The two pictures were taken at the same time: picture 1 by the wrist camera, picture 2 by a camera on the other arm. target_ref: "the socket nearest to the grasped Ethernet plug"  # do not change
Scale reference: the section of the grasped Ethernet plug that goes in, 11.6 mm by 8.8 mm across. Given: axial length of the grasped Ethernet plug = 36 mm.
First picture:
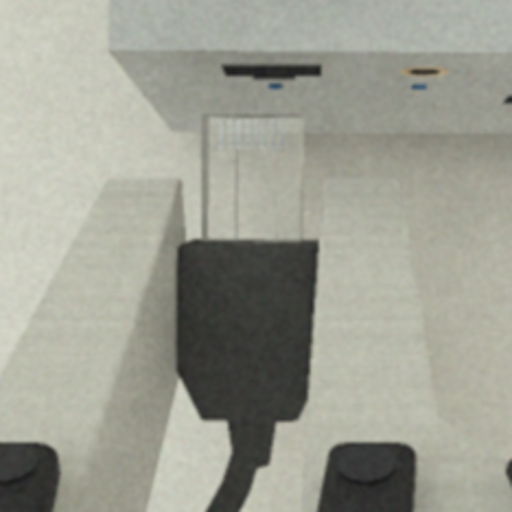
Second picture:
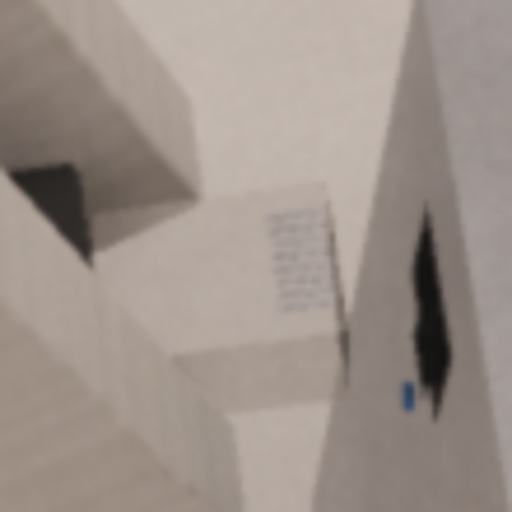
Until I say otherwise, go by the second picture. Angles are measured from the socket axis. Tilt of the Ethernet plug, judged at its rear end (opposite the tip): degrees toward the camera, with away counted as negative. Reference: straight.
-6°
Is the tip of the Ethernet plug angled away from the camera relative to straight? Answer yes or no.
no
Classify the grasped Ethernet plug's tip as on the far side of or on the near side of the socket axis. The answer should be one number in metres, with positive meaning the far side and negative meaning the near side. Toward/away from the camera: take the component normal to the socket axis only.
+0.001
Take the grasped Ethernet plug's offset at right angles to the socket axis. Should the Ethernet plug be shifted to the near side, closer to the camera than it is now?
Yes
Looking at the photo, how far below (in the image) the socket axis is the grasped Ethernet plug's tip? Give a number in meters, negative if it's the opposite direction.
-0.002
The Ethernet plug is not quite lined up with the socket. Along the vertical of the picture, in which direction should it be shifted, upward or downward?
Downward
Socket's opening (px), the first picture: [272, 70]
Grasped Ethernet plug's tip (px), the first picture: [254, 115]
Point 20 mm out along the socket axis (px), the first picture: [271, 237]
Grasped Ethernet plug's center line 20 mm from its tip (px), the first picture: [252, 283]
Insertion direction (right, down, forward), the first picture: [0.00, -0.99, 0.11]
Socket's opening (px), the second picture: [431, 313]
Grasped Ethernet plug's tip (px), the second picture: [338, 289]
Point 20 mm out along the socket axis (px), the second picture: [108, 333]
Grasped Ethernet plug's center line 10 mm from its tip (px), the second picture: [177, 311]
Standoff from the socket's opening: 0.006 m
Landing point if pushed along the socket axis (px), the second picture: [427, 284]
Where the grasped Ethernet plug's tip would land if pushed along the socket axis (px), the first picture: [254, 70]
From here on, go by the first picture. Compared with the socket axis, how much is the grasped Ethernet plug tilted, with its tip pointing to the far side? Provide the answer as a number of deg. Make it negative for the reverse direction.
-7
